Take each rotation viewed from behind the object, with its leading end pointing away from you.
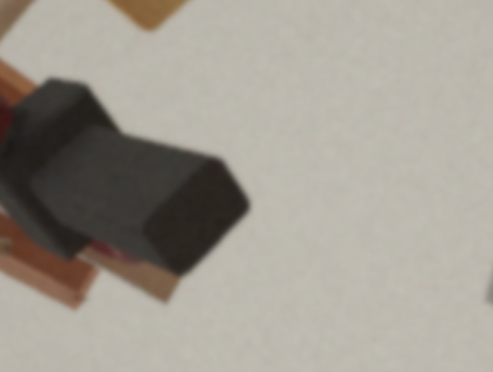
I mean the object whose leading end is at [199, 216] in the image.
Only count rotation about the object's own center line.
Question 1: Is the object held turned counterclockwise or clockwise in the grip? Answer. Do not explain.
Counterclockwise
